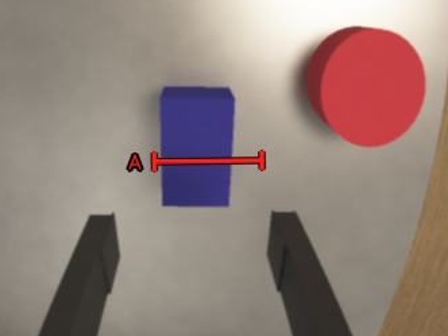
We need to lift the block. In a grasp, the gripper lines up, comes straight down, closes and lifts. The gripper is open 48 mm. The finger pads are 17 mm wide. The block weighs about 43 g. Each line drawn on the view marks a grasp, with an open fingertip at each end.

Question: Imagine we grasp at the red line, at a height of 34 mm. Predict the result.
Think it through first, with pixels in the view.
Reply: Open fingertips: (154, 161) and (261, 160)
Way in: clear.
Between the pads: nothing. They close 8 mm short of it.
Answer: The fingers miss it, and close on air.
